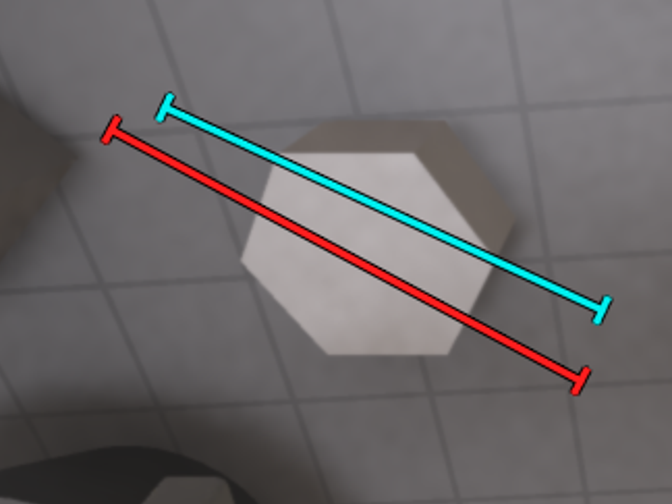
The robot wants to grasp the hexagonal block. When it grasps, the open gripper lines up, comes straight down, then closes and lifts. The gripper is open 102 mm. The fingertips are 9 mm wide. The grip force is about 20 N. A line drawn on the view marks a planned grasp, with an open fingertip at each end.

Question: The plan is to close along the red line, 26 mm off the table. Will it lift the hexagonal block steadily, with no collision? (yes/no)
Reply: no
